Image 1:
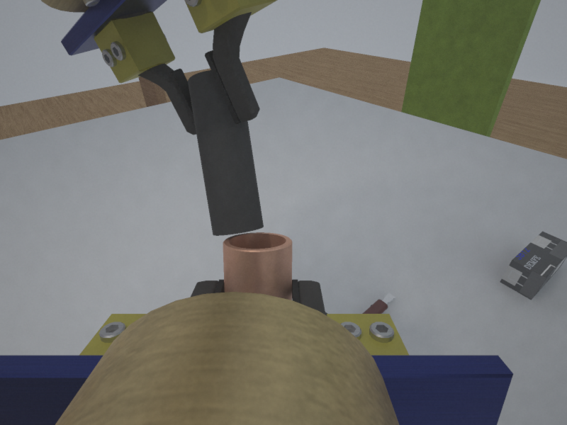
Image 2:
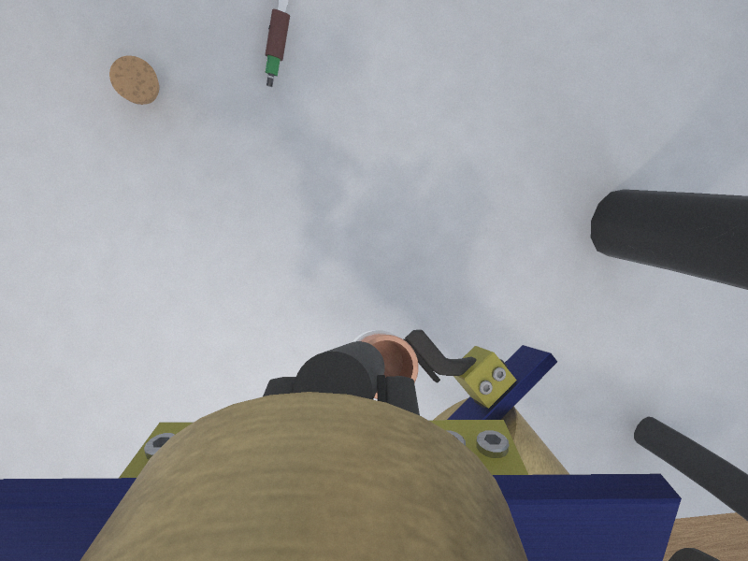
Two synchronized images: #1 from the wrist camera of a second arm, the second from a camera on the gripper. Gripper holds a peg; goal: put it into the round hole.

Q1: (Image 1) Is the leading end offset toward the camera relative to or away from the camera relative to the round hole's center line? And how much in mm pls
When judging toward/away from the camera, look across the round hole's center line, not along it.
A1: away, 8.0 mm
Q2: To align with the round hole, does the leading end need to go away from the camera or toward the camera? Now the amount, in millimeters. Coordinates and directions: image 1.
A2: toward, 8.0 mm
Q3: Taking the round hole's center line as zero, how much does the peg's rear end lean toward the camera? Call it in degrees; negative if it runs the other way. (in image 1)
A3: -7
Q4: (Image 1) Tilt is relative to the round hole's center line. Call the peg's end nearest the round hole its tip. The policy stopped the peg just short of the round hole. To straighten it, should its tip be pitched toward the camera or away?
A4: Its tip should be pitched away from the camera.
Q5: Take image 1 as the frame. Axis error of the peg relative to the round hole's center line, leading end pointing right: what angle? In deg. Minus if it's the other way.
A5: 8
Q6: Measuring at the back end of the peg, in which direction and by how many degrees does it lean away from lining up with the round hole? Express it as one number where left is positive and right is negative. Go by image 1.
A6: +8°
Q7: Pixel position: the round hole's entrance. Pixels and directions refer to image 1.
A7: [257, 240]
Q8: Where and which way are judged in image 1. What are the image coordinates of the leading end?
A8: [238, 230]
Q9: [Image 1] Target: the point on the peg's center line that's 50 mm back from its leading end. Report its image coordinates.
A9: [217, 94]
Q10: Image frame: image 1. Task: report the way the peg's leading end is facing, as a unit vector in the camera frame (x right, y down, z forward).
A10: [0.14, 0.99, 0.07]
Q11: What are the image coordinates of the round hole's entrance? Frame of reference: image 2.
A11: [386, 367]
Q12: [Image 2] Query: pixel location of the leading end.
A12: [358, 367]
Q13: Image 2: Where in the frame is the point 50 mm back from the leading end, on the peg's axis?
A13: [336, 388]
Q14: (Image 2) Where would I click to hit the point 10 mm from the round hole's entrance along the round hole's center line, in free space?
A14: [390, 369]
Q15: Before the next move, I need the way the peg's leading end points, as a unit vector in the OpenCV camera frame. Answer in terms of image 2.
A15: [0.08, 0.10, 0.99]
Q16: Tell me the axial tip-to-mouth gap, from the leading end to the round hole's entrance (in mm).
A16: 1.9 mm
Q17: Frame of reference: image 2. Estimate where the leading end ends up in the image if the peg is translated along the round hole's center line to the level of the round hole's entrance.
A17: [358, 367]
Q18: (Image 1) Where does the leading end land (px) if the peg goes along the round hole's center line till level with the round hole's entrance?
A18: [238, 235]
